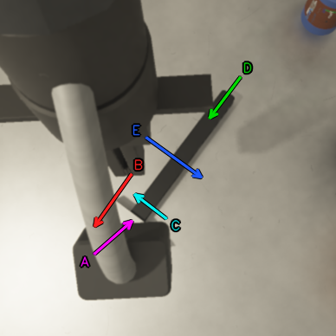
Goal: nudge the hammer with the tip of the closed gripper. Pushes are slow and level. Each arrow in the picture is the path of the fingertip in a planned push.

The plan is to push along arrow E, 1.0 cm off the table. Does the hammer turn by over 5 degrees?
Yes
